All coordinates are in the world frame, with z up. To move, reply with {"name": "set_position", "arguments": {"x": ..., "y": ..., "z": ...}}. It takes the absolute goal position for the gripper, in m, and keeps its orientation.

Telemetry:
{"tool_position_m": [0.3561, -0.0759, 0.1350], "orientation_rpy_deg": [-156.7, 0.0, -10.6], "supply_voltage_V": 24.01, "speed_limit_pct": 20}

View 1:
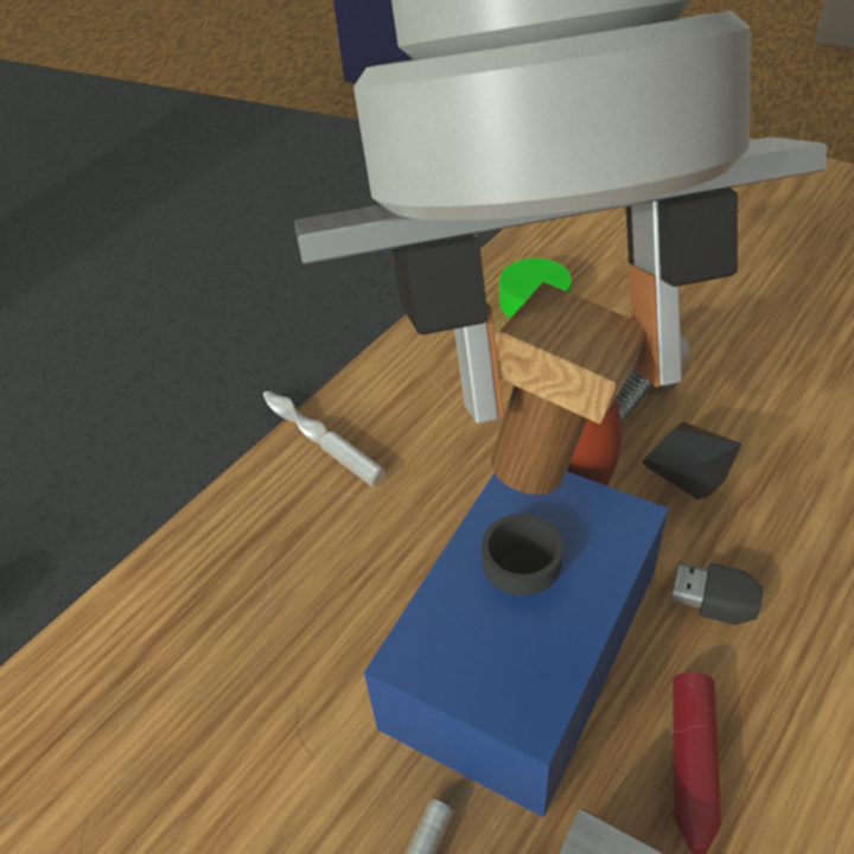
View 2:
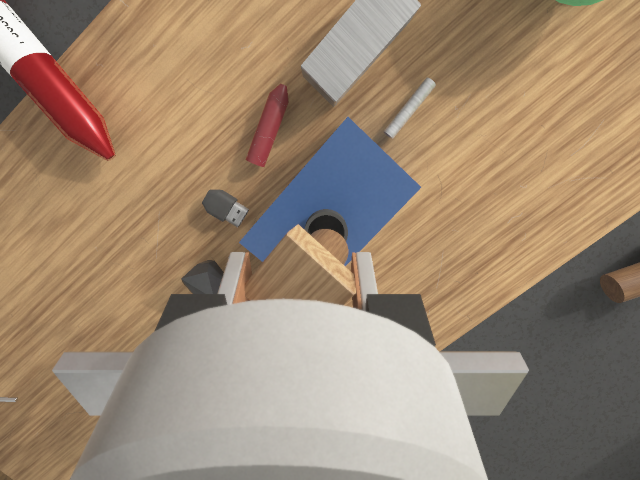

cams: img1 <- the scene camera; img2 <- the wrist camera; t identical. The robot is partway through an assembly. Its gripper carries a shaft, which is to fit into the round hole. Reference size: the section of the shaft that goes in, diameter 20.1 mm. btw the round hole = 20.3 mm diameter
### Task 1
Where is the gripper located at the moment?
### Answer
[0.3561, -0.0759, 0.1350]
